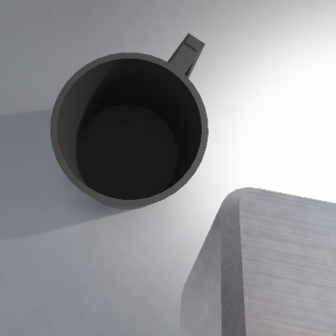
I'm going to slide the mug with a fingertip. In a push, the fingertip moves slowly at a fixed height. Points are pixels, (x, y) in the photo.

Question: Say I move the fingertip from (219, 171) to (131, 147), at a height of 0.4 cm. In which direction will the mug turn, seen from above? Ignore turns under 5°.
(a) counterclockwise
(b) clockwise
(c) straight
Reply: c

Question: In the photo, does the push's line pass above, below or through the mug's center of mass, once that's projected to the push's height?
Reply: Through it

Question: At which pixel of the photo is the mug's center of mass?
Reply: (133, 137)
